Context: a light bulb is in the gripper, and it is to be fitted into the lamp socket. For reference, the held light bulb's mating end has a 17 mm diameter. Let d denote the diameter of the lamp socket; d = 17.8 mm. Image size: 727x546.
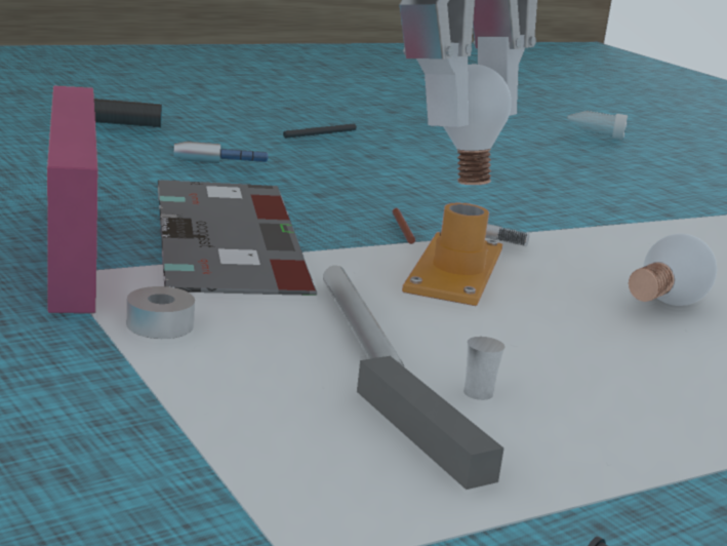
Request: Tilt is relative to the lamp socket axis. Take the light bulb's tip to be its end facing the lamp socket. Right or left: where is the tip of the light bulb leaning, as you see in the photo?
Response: right
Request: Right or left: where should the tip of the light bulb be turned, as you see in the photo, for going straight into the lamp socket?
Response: left
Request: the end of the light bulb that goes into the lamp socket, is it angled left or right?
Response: right
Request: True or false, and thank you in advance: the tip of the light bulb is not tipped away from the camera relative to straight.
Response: True
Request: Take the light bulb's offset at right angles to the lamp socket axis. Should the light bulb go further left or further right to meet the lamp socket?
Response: left
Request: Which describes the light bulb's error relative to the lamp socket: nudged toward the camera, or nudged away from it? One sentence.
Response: It's nudged toward the camera.
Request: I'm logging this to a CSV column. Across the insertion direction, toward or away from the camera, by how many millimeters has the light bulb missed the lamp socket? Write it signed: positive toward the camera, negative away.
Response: 5
